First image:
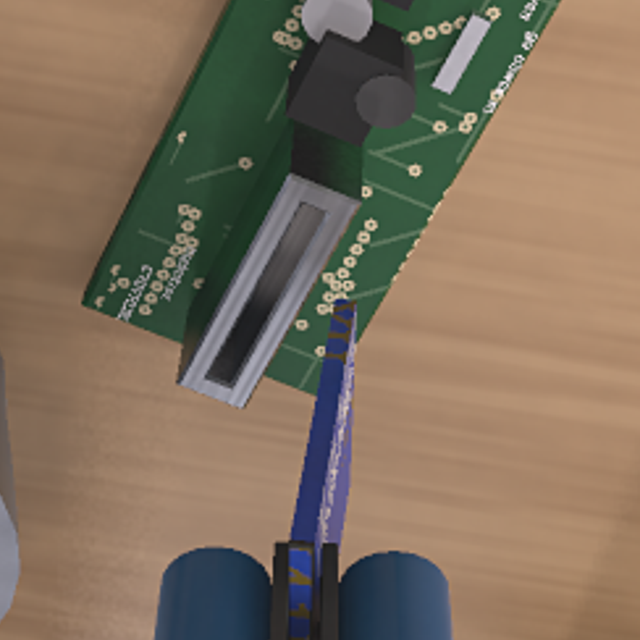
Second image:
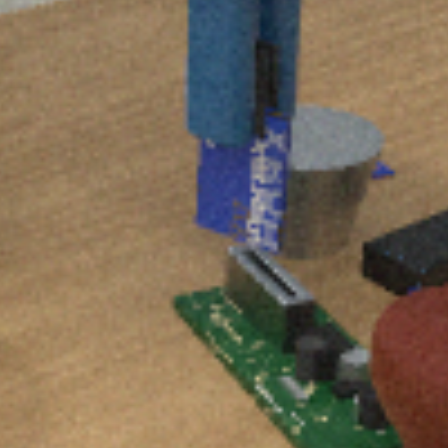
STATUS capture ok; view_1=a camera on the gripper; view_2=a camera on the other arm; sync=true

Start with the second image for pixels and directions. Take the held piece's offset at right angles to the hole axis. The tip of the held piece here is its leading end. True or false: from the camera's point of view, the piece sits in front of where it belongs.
True

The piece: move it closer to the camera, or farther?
Farther

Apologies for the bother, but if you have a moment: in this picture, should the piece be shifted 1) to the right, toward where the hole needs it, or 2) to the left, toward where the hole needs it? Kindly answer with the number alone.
1

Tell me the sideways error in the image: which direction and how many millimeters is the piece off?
Left, 7.7 mm

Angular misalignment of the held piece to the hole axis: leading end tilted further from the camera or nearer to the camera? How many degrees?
Nearer, 5.9 degrees

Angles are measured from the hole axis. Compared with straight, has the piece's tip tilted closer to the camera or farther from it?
Closer to the camera.

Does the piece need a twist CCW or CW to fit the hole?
It needs a 23.7° twist CW.

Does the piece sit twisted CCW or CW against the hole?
It sits twisted 23.7° CCW.
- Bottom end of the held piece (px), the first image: (343, 392)
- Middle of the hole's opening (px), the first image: (265, 298)
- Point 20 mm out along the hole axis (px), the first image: (253, 424)
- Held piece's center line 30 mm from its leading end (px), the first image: (302, 630)
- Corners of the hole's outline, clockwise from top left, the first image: (302, 205), (326, 215), (230, 386), (208, 377)
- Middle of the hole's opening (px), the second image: (270, 271)
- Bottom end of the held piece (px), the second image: (238, 238)
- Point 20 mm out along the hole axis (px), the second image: (273, 195)
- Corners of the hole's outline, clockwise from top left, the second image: (241, 249), (251, 247), (300, 294), (290, 296)
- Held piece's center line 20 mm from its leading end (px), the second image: (243, 155)
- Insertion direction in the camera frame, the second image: [0.01, 0.87, 0.49]
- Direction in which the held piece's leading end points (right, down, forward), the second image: [-0.03, 0.92, 0.40]
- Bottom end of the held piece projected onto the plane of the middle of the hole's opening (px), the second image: (236, 279)
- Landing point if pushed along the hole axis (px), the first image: (344, 325)
